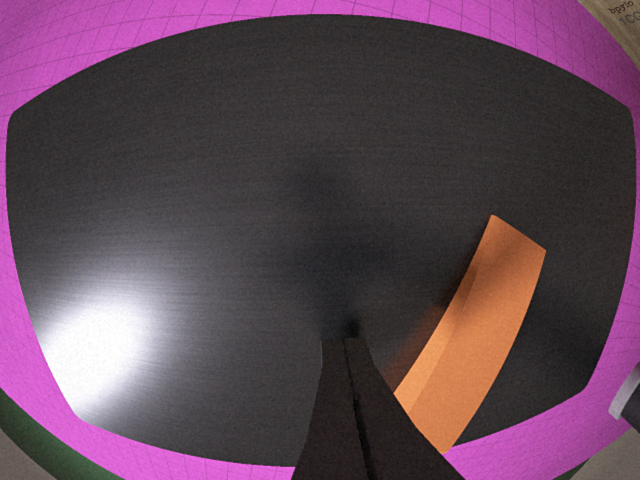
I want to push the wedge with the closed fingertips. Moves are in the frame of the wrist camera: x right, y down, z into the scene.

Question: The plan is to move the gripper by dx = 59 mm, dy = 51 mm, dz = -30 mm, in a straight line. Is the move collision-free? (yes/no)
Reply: yes

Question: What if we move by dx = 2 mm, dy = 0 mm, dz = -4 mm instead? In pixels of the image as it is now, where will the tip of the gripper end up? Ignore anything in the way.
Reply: (348, 357)

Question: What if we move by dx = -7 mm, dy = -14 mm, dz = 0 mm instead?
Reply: (327, 323)
